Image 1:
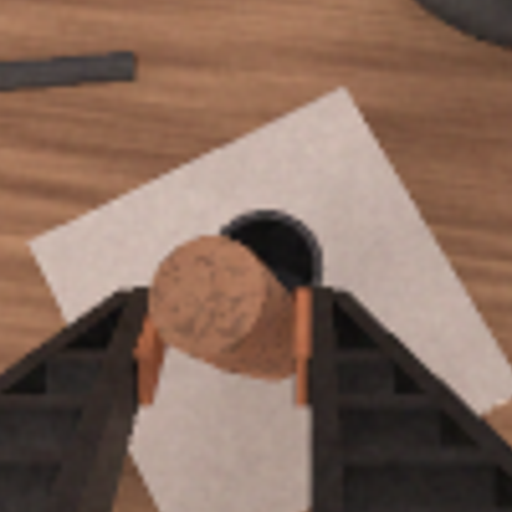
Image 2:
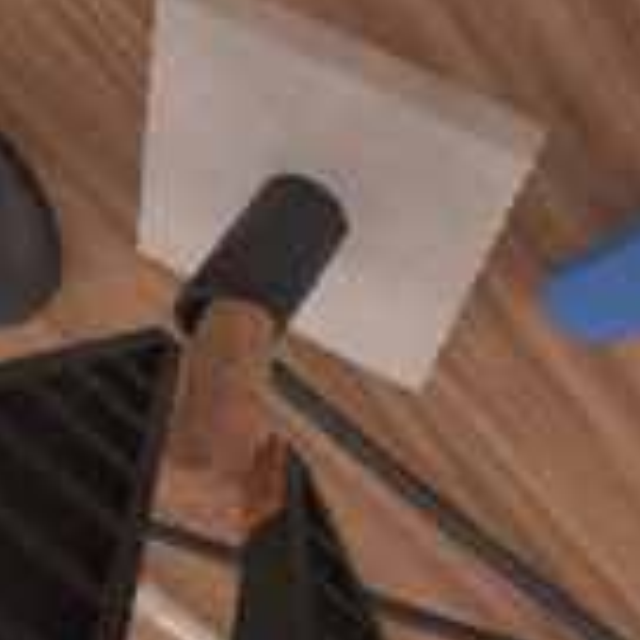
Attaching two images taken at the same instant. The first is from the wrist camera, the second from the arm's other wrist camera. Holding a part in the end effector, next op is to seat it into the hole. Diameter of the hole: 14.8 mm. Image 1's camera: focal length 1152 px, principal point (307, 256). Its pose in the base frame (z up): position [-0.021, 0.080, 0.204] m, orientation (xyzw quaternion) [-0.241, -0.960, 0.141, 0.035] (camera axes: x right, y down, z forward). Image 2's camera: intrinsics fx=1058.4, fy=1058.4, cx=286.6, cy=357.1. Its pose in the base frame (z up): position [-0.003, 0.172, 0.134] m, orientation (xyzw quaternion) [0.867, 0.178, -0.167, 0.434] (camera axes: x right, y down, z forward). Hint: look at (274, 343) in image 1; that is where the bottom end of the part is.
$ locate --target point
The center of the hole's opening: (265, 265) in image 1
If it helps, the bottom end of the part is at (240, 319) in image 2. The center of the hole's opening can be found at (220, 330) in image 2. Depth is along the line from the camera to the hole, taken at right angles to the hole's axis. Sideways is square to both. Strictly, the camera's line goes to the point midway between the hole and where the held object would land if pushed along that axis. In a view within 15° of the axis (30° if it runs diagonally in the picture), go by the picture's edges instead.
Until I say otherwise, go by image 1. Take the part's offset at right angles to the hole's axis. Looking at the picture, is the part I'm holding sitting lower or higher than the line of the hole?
lower
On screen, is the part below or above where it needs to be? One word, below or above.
below
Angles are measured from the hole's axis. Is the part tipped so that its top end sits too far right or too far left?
left
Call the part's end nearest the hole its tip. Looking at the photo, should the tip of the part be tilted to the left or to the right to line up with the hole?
To the left.
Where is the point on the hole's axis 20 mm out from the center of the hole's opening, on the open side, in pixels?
(259, 223)
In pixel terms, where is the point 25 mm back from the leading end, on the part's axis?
(210, 298)
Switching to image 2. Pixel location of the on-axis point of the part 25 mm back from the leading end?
(194, 473)
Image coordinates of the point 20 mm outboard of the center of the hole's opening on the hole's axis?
(155, 421)
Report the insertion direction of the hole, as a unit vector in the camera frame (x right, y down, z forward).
[0.44, -0.69, 0.57]
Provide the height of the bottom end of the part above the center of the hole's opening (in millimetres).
5 mm
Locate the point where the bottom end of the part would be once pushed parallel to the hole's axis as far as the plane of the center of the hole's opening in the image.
(256, 297)
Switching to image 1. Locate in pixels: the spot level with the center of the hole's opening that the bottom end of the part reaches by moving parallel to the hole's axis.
(275, 350)
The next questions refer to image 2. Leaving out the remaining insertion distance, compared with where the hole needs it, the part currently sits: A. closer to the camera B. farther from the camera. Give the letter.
A
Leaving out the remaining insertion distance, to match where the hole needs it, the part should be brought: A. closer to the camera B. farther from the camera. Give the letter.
B
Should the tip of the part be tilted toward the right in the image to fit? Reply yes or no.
yes
